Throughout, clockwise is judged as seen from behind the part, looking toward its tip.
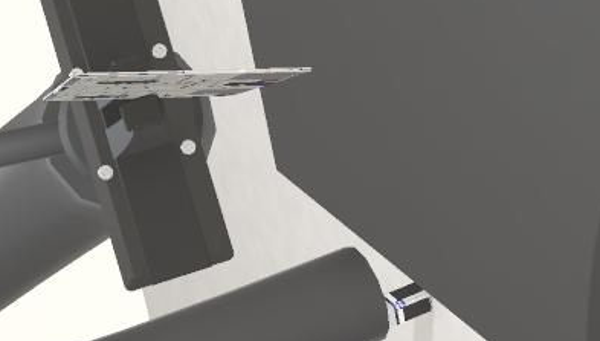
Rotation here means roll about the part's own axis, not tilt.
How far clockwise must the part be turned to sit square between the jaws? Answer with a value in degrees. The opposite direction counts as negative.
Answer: 15
